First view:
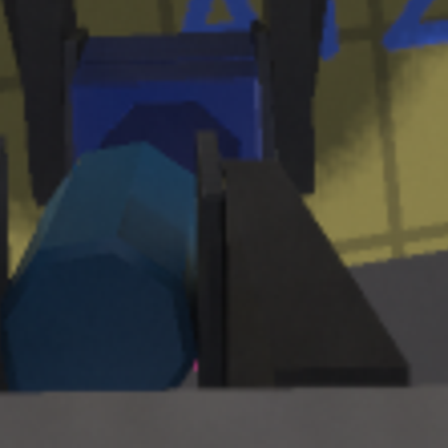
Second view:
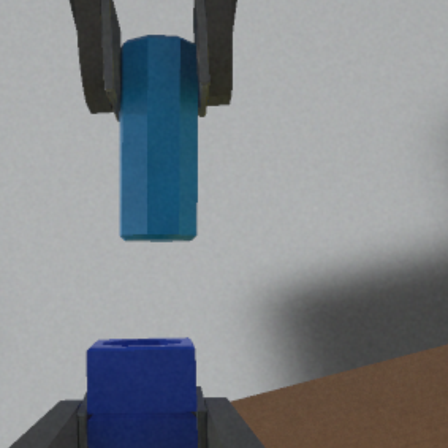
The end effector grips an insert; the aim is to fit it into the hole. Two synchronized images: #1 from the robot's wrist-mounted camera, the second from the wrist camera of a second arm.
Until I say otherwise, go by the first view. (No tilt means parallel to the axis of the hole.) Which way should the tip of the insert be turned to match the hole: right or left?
Left
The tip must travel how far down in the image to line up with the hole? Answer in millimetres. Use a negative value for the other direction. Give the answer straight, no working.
0
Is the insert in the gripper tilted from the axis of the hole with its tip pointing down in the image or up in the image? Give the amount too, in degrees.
1 deg down
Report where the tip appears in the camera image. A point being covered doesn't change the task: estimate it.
[128, 219]
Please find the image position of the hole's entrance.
[169, 174]
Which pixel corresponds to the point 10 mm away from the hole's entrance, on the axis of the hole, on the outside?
[166, 208]
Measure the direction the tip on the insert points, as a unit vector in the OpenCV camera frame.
[0.06, -0.04, 1.00]
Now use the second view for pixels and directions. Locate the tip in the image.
[157, 240]
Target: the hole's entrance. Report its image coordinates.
[142, 342]
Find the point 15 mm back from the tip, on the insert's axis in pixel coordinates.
[158, 133]
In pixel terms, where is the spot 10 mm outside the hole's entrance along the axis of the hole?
[140, 271]
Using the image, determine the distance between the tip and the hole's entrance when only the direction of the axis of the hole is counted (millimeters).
14
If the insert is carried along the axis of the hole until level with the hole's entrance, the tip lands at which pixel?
[159, 342]
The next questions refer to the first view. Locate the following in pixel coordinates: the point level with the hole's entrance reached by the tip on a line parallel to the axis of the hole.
[136, 171]
